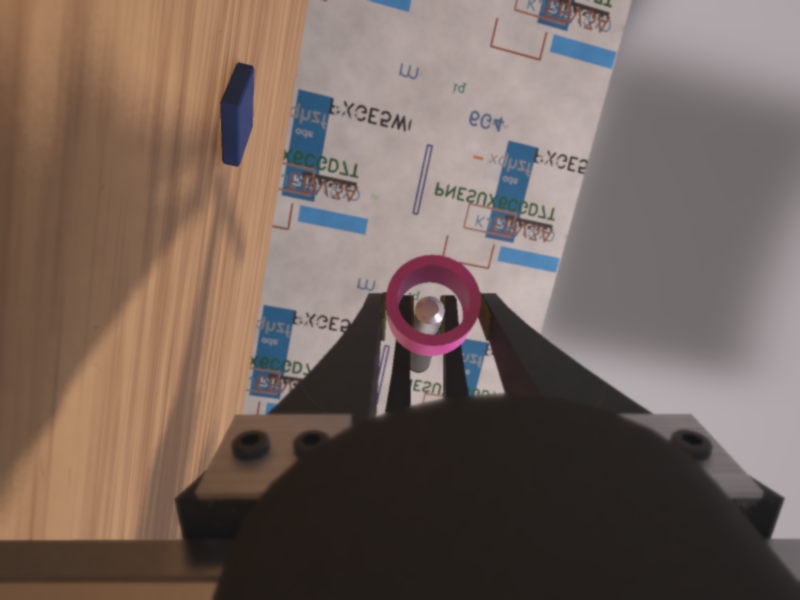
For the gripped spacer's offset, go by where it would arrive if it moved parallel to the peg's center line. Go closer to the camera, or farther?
Farther.
